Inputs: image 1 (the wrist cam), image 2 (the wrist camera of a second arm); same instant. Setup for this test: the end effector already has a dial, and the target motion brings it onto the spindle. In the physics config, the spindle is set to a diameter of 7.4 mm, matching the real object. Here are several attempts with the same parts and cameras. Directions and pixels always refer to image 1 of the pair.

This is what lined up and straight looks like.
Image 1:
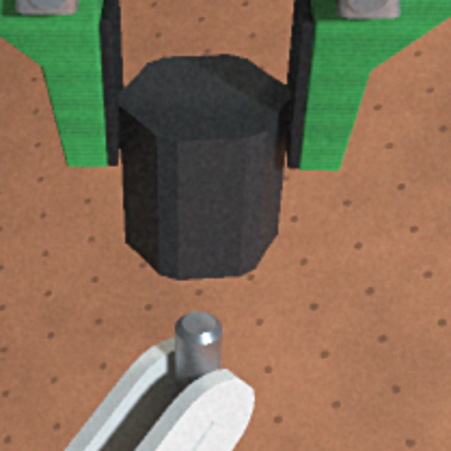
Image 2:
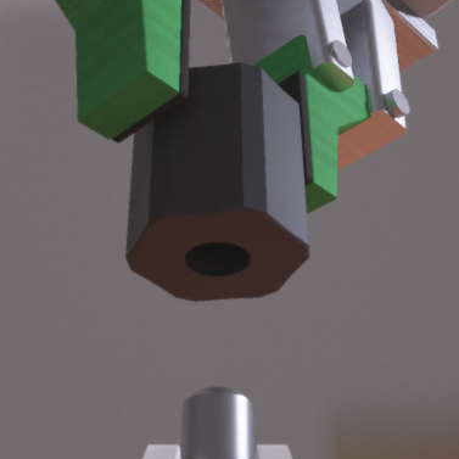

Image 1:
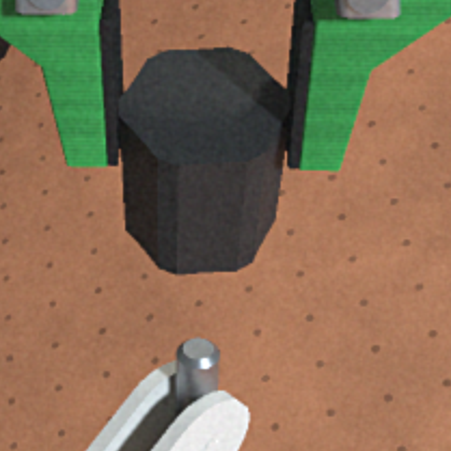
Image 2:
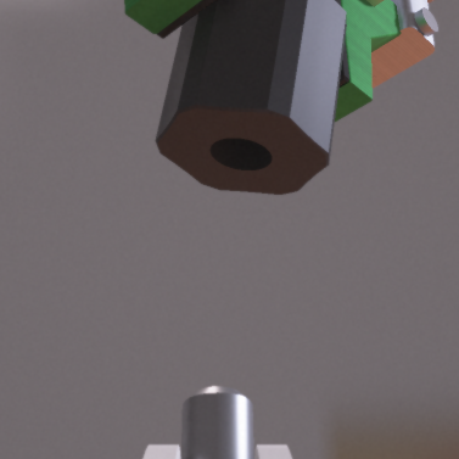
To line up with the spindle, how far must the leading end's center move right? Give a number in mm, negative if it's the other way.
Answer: 0
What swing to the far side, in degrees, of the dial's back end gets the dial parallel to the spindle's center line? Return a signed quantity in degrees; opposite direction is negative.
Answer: 12

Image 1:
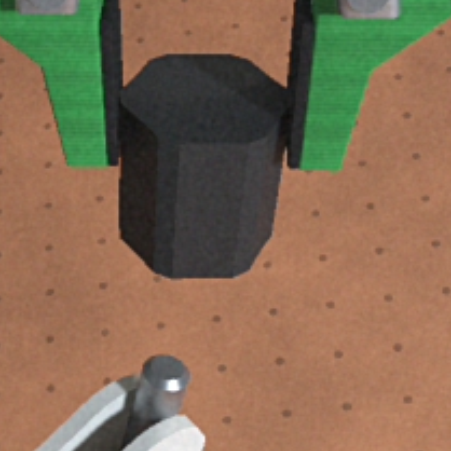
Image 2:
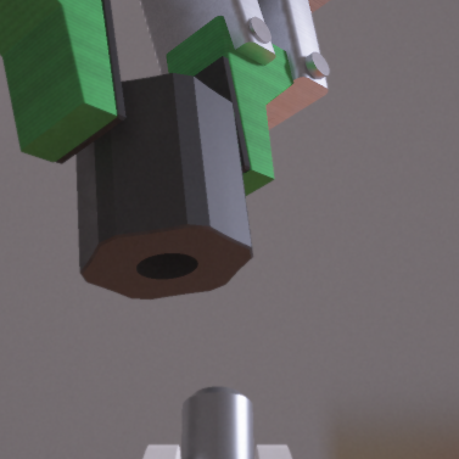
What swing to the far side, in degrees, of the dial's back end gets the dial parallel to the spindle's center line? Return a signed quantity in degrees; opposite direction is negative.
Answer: 2

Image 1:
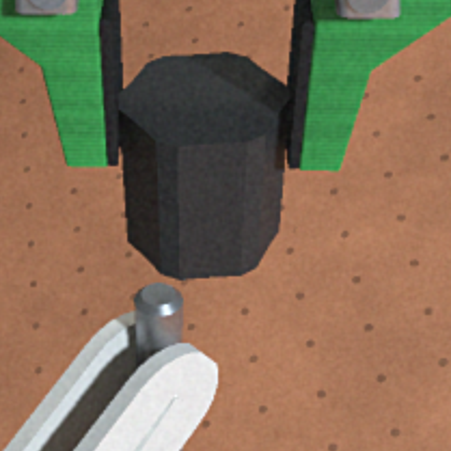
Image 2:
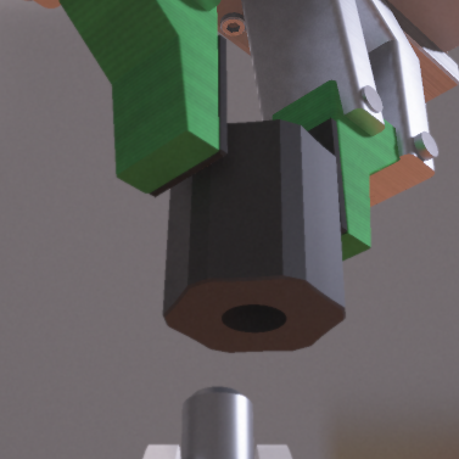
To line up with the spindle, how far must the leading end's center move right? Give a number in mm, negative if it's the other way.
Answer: -6
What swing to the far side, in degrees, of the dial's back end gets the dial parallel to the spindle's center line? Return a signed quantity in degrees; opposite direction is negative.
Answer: 2

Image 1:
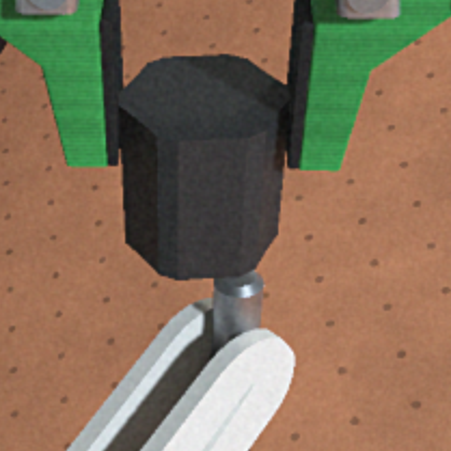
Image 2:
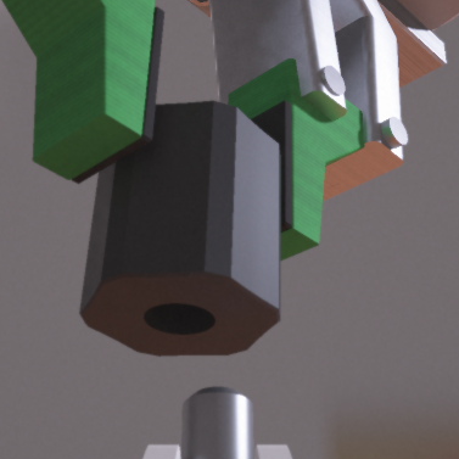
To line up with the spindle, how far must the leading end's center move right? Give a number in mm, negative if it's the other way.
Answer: 6
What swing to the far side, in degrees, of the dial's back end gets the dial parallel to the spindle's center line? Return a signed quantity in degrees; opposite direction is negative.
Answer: 3
